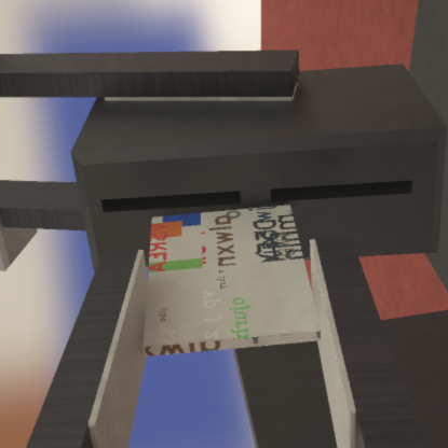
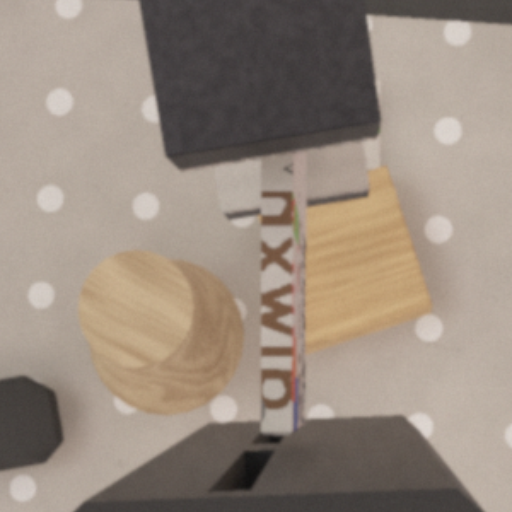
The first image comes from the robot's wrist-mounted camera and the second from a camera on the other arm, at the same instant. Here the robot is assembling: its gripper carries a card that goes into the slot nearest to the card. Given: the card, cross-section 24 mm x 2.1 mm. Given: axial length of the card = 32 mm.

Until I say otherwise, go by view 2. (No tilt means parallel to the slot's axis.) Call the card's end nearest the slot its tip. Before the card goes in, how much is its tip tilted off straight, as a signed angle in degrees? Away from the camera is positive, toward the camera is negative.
-3.0°
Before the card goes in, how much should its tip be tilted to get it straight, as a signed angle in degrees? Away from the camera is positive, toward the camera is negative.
+3.0°
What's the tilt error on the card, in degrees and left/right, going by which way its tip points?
2.9° left
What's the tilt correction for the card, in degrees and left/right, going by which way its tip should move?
2.9° right
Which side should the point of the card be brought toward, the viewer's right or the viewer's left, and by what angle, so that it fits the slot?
The viewer's right, 2.9°
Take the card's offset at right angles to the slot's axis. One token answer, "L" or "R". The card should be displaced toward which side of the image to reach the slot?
L
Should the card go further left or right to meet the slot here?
left
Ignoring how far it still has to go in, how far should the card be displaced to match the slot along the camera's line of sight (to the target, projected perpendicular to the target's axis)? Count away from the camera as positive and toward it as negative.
-8.5 mm
